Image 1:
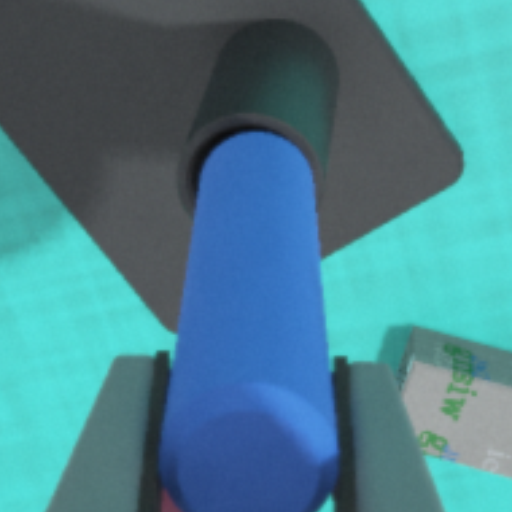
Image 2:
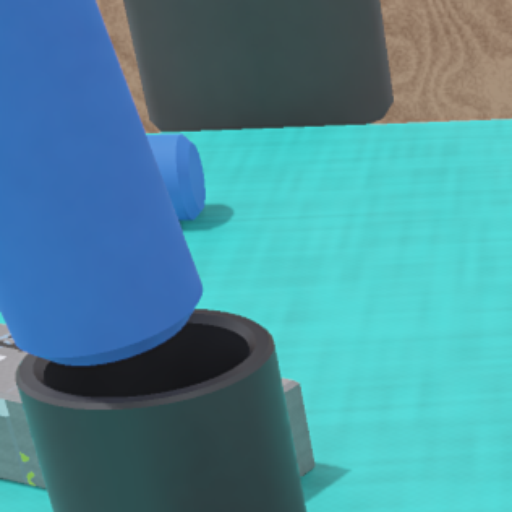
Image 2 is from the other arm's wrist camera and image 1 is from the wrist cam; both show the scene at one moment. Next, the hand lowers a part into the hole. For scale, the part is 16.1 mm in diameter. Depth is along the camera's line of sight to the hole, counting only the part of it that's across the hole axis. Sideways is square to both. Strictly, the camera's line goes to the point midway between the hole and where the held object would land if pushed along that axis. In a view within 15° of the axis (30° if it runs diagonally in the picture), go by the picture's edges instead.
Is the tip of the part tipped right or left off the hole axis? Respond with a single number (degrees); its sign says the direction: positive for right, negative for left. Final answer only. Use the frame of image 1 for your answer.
-4

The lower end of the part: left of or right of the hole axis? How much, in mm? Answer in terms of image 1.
Right, 1.0 mm

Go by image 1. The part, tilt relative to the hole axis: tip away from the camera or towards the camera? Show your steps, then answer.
If it were straight, the part would be seen about 25° from end-on
It's seen about 18° from end-on
Its back end leans 25 - 18 = 7° towards the camera, so its tip points away from the camera
=> Away

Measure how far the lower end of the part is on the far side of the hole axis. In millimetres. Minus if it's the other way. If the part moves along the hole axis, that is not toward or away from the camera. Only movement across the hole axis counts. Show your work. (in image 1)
Image 1: tip at x=256, y=183, hole at x=249, y=183
Image 2: tip at x=116, y=329, hole at x=146, y=352
Let g be the gap along the axis, d the offset away from image 1's camera, and s the offset to the right in image 1
s ≈ 1.0 mm
In image 1 it looks -0.4 mm out along the axis: 0.43 g + 0.9 d - 0.01 s = -0.4
In image 2 it looks 2.4 mm out along the axis: 0.93 g + 0.26 d + 0.26 s = 2.4
Solving: g = 2.8 mm, d = -1.8 mm
=> -1.8

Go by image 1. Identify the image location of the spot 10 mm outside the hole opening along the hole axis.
x=241, y=213

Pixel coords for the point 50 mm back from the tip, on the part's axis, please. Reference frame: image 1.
x=252, y=324

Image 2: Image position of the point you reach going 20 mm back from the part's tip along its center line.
x=22, y=105

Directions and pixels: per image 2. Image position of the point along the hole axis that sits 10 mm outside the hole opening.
x=120, y=243

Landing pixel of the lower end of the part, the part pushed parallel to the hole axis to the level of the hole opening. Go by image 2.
x=124, y=358

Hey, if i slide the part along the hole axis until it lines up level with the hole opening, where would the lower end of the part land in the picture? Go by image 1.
x=258, y=175
